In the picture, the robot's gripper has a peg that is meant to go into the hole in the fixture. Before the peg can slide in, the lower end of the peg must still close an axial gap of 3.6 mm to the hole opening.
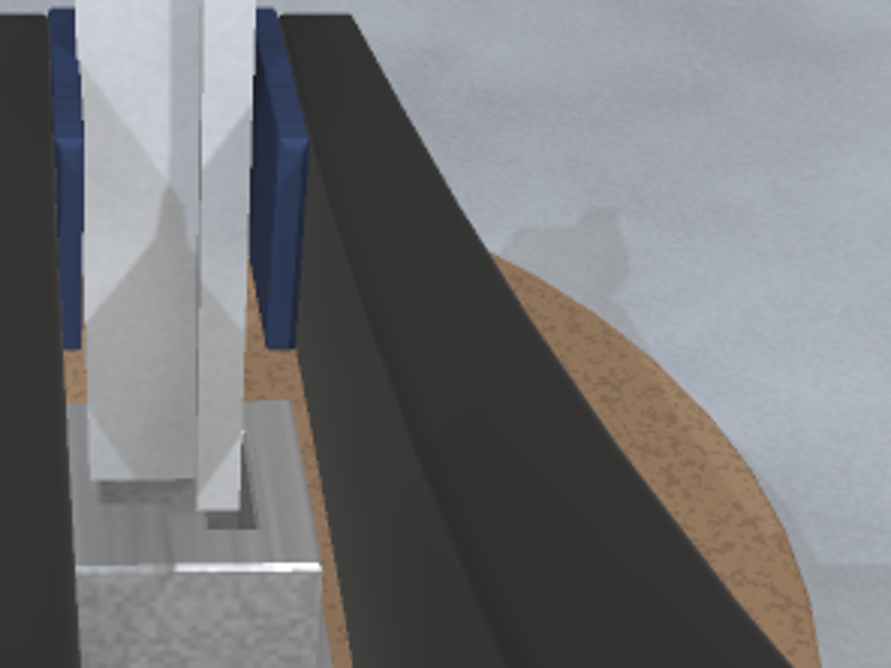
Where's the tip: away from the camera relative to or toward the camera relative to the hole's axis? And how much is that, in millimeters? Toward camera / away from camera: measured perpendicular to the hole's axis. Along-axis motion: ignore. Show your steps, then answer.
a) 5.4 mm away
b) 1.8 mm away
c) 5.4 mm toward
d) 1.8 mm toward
Tip at (162, 456), hole at (175, 479)
Gap along the axis ≈ 3.6 mm
Pushed straight in, it lands at (161, 493)
Its miss has a component of 15.2 px toward the camera
Scale that way ≈ 8.38 px/mm
Offset = 15.2 / 8.38 = 1.8 mm
Final answer: d
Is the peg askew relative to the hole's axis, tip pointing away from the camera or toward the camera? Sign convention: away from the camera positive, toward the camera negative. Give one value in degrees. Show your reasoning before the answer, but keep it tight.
Tip at (162, 456)
30 mm back along its center line: (162, 146)
If it were straight, that would be at (172, 109)
The difference has a component of 33.0 px toward the camera
At about 7.43 px/mm, that's 33.0 / 7.43 = 4.4 mm
Its back end leans asin(4.4 / 30) = 8° that way, so its tip points away from the camera
Final answer: +8
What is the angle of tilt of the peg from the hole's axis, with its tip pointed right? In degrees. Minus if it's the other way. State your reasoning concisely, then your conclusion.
Tip at (162, 456)
30 mm back along its center line: (162, 146)
If it were straight, that would be at (172, 109)
The difference has a component of 8.9 px left
At about 14.87 px/mm, that's 8.9 / 14.87 = 0.6 mm
Its back end leans asin(0.6 / 30) = 1° that way, so its tip points right
Final answer: +1
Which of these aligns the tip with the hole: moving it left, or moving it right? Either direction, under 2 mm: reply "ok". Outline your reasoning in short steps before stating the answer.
Tip at (162, 456), hole at (175, 479)
Gap along the axis ≈ 3.6 mm
Pushed straight in, it lands at (161, 493)
Its miss has a component of 13.5 px left
Scale that way ≈ 13.11 px/mm
Offset = 13.5 / 13.11 = 1.0 mm
Final answer: ok
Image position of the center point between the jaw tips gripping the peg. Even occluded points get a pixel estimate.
(158, 104)
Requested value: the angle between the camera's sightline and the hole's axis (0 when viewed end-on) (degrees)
51°
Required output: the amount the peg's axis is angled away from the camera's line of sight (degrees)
43°
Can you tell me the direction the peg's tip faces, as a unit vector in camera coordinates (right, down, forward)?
[0.04, 0.77, 0.63]
